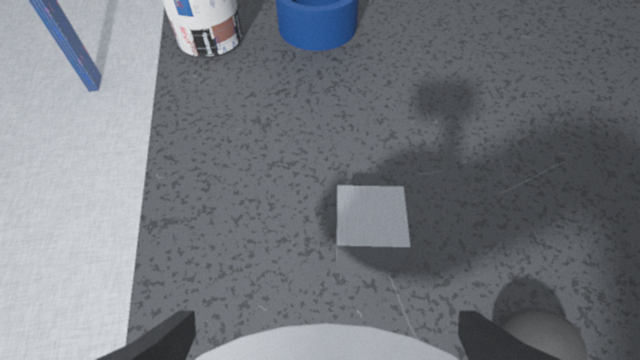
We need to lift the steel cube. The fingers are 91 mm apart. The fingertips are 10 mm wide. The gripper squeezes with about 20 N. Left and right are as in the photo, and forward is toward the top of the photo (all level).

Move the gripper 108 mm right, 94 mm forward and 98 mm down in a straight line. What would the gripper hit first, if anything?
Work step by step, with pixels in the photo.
Path of the gripper's tip: [326, 322] to [480, 220]
Height above the table: 135 mm to 37 mm
After 153 mm, a finger hits the steel cube at [392, 234].
Answer: The steel cube
